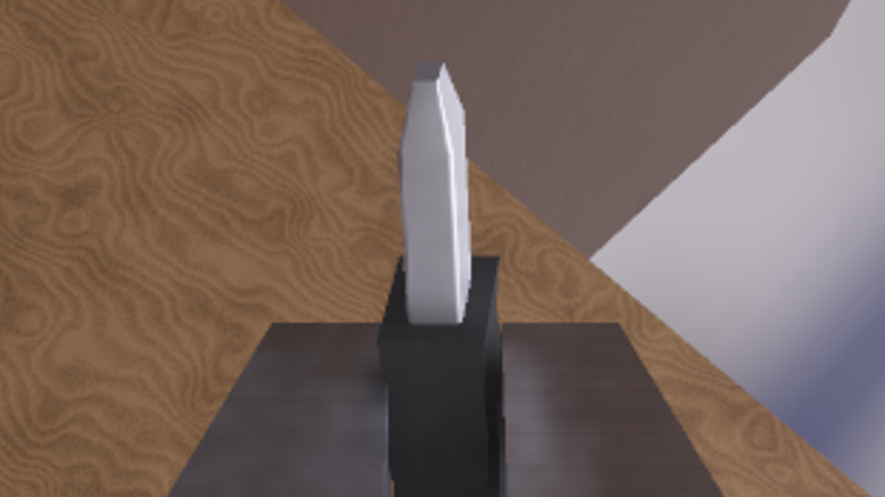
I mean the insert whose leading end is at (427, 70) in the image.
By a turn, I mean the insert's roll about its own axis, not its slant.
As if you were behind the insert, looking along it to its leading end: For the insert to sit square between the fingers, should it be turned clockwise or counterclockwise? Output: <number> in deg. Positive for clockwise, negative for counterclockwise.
6
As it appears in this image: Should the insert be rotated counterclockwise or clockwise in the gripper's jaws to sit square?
counterclockwise
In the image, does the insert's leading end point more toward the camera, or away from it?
toward
